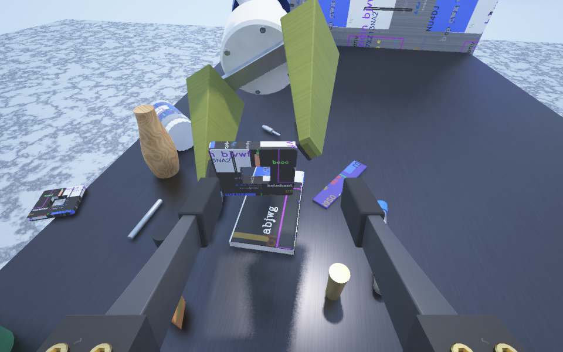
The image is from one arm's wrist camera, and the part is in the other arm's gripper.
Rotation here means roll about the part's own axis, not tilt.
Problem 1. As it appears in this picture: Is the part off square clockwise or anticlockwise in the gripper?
clockwise
